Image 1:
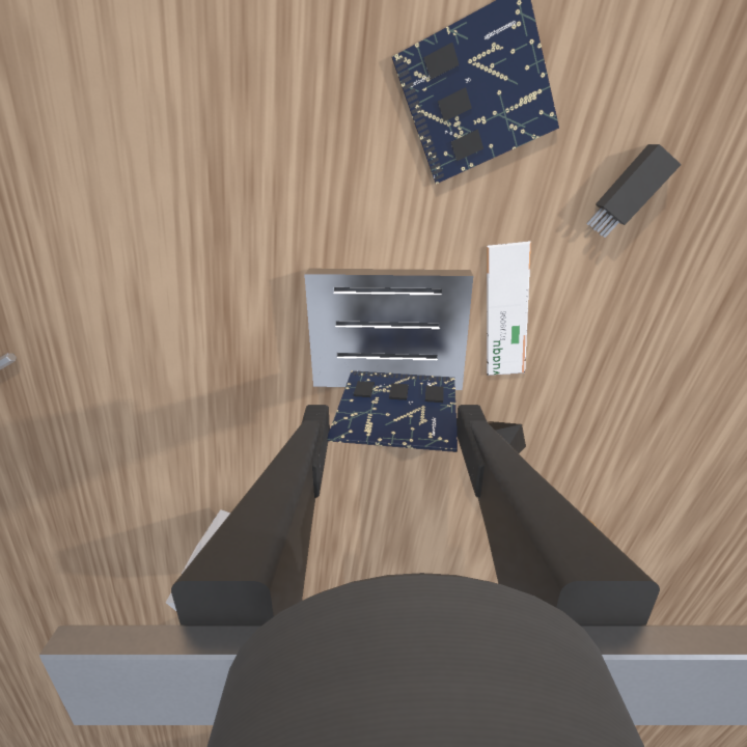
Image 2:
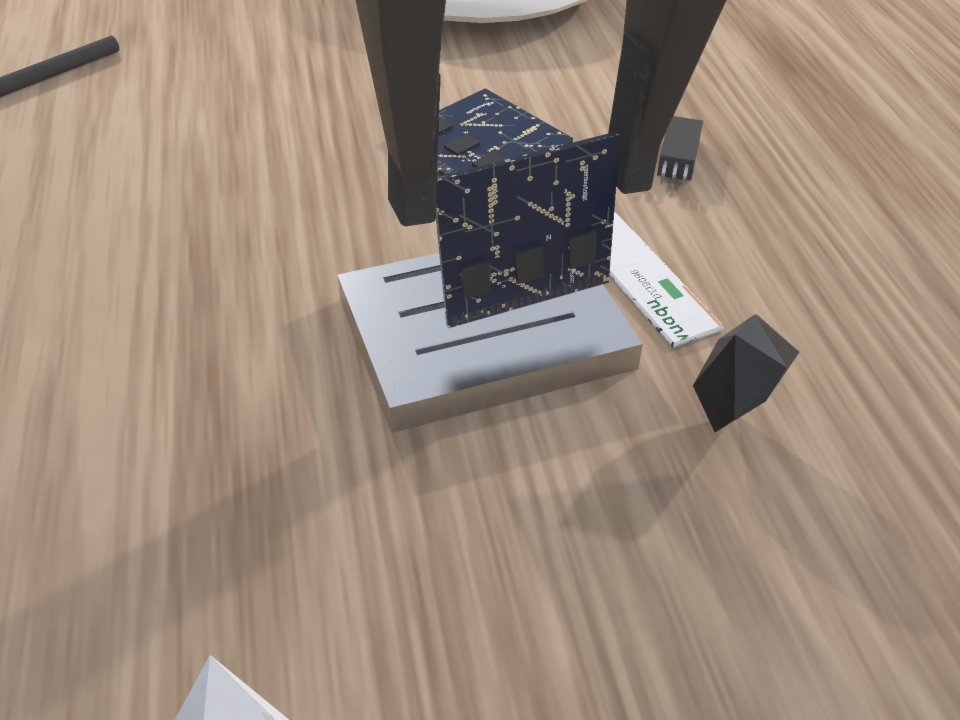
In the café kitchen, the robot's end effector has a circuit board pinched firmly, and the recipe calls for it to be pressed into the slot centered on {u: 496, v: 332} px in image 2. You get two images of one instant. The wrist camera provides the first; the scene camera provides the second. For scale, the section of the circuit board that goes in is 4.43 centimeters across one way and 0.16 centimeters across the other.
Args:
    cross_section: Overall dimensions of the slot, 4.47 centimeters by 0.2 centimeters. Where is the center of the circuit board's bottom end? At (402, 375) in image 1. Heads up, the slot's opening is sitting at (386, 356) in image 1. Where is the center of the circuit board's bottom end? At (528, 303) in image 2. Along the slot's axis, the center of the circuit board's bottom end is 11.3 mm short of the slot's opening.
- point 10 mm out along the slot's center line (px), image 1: (385, 366)
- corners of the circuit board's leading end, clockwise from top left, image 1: (352, 370), (454, 376), (453, 380), (352, 373)
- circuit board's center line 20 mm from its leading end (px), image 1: (398, 400)
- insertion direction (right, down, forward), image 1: [0.07, -0.47, 0.88]
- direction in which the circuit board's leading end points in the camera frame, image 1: [0.14, -0.50, 0.86]
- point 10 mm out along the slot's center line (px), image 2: (497, 304)
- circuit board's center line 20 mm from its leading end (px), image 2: (528, 246)
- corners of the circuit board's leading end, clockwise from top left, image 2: (447, 324), (605, 279), (607, 283), (449, 328)
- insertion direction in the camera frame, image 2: [-0.01, 0.70, 0.71]
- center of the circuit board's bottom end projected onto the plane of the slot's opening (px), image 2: (526, 335)
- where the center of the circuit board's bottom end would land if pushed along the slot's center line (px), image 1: (402, 363)
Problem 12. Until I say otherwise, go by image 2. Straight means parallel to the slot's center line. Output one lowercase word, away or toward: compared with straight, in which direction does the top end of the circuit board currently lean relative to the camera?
toward
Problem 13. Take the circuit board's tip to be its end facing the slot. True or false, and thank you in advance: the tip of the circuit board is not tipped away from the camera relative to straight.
False
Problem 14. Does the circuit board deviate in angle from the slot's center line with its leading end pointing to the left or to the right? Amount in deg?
right, 3°
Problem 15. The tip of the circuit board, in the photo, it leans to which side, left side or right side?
right
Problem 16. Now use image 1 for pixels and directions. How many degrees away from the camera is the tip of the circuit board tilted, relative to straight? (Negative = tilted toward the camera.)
-3°
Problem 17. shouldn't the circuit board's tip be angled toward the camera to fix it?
no
